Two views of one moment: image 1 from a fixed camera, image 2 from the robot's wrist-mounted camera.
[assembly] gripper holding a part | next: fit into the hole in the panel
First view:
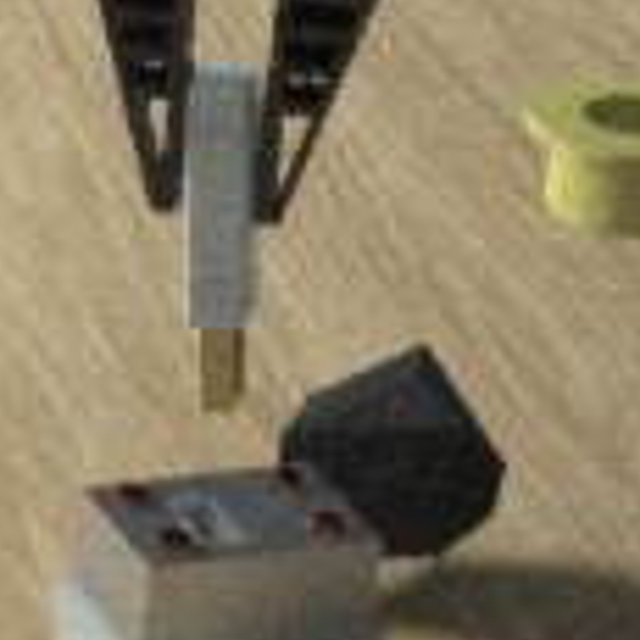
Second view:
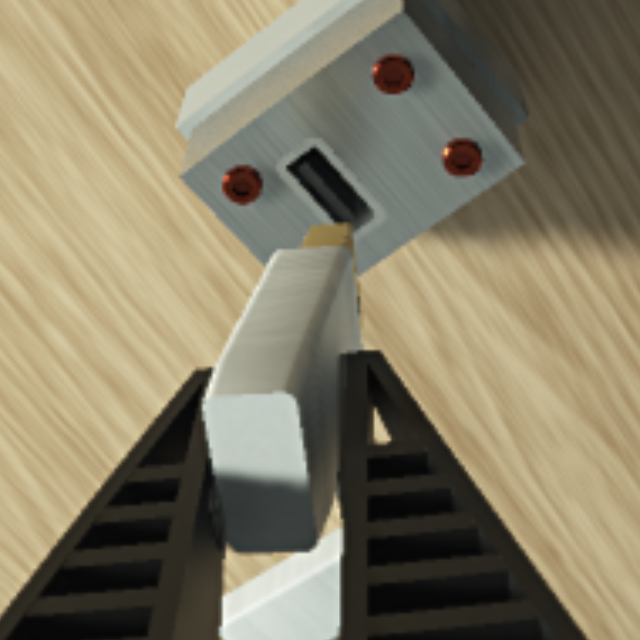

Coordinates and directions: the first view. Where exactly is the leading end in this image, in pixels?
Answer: (222, 402)

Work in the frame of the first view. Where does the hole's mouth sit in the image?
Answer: (206, 519)

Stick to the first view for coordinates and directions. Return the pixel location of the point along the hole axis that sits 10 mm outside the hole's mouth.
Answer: (213, 454)

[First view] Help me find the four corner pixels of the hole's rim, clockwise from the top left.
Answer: (173, 501), (205, 498), (241, 538), (208, 541)

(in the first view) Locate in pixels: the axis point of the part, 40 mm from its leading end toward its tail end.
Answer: (223, 110)

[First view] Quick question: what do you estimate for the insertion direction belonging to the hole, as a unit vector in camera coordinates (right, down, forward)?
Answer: [-0.01, 0.90, 0.44]

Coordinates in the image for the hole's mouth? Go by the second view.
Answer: (331, 191)

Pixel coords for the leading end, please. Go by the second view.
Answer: (337, 275)

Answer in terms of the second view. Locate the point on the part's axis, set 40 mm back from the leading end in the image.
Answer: (272, 446)

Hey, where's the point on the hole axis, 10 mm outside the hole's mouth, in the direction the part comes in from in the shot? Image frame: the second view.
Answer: (330, 230)

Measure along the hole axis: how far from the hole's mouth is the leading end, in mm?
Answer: 19 mm

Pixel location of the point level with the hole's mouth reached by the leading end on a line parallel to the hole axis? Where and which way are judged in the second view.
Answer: (338, 199)

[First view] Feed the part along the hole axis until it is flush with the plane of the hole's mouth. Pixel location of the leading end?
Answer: (211, 524)

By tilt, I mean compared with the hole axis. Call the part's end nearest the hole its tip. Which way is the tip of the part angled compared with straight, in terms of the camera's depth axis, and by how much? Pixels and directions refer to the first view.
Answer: Toward the camera, 10°

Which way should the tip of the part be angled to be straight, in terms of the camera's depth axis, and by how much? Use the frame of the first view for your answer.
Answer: Away from the camera, 10°

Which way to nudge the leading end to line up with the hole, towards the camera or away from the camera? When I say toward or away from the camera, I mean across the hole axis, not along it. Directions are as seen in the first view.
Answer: away

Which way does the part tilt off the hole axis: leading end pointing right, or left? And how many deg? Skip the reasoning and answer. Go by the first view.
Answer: right, 5°

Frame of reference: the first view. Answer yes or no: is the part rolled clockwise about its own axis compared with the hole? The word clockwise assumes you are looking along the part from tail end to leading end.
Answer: yes

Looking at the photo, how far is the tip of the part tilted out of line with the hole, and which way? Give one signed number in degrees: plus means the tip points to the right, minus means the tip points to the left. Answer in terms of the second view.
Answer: 7°

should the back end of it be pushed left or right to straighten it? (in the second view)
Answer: right
